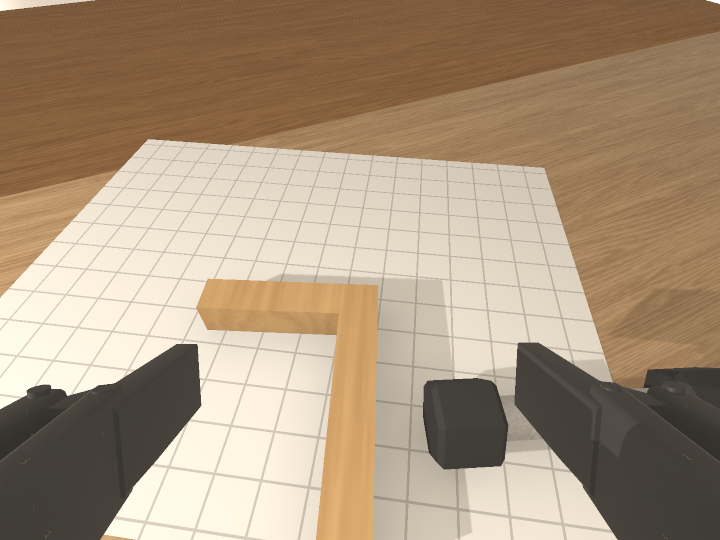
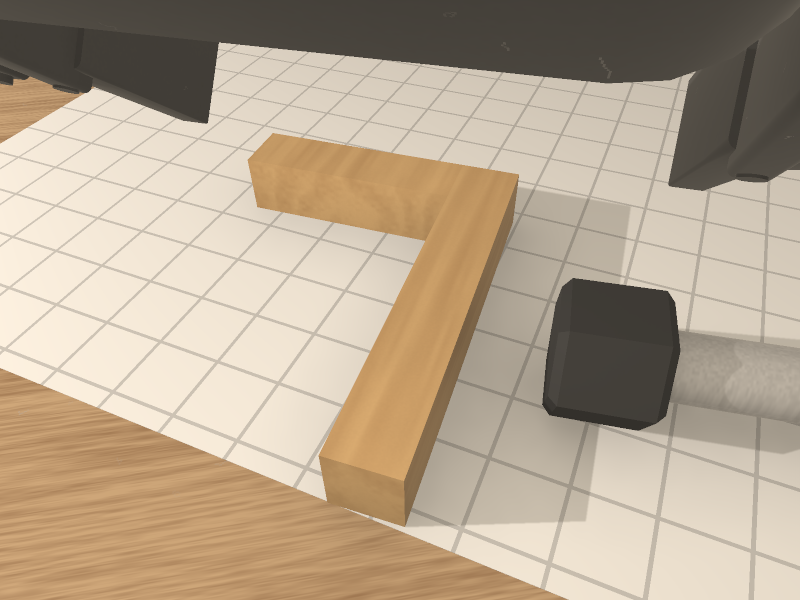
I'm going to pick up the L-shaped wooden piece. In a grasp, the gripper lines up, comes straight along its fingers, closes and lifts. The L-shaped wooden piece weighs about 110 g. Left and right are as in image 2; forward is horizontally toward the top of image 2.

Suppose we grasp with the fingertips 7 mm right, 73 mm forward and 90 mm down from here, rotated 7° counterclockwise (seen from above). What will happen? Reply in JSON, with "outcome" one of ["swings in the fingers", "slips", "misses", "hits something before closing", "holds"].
{"outcome": "holds"}
